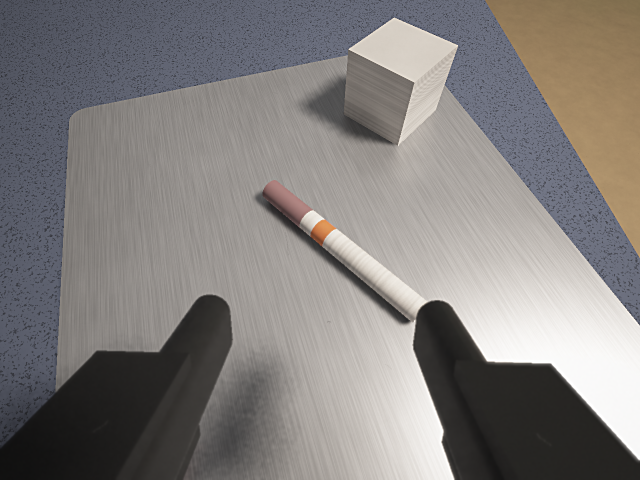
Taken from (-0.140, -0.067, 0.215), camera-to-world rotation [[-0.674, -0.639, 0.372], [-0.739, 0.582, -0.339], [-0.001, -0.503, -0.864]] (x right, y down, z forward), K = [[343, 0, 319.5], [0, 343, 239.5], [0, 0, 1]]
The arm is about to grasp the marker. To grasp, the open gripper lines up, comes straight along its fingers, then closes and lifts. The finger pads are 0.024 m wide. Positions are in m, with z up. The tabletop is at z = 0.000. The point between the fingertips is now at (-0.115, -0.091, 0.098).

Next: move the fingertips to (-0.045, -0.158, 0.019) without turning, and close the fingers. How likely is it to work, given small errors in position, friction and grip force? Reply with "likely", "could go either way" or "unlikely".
unlikely

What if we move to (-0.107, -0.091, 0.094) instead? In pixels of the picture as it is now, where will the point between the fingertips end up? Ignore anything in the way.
(307, 311)
